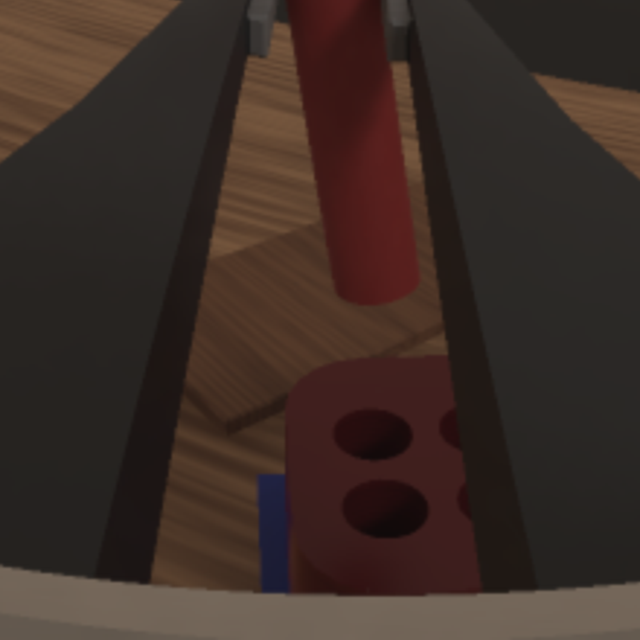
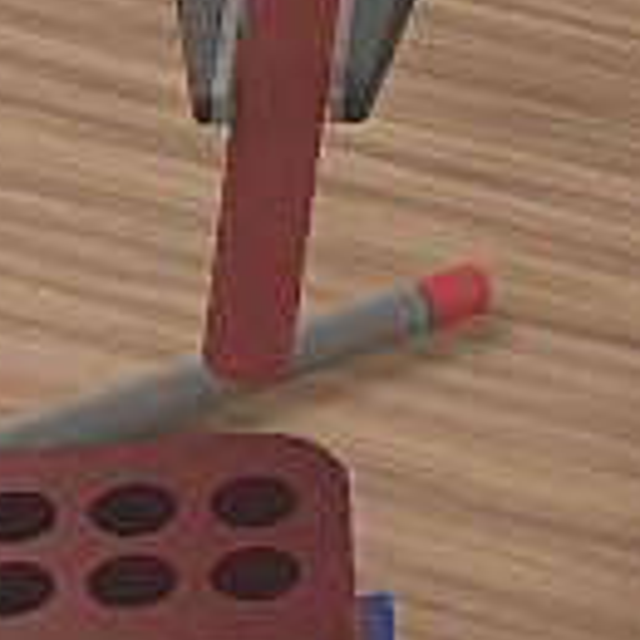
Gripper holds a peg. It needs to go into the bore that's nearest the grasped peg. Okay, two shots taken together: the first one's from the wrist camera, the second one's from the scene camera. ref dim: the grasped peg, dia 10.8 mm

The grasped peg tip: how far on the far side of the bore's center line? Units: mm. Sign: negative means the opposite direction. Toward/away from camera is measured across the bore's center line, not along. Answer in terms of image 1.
-3.7

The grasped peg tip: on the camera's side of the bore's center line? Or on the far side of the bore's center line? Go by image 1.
Camera's side

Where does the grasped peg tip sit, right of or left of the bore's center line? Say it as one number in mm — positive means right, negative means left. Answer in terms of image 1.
-0.5

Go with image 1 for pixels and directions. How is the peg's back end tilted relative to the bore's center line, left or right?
Left

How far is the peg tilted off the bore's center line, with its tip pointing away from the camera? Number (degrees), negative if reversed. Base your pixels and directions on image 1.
-1.5
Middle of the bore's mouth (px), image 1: (372, 434)
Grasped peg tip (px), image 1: (377, 281)
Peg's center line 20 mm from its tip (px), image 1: (354, 139)
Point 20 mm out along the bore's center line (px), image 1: (378, 324)
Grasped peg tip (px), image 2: (246, 358)
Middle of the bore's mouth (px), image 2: (255, 573)
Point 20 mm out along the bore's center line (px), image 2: (243, 440)
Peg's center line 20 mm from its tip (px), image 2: (264, 223)
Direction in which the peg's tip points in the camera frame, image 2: [-0.12, 0.80, 0.59]
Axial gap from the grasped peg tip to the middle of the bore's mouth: 29.6 mm
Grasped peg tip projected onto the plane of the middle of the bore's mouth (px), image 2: (263, 555)
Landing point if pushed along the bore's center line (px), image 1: (368, 451)

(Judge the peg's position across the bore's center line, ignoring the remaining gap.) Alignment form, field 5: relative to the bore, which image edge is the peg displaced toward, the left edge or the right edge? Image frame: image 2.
Right edge

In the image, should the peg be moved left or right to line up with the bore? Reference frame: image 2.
Left

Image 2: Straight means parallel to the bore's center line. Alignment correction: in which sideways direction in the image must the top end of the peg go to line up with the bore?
Left

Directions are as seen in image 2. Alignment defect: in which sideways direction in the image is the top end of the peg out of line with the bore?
Right
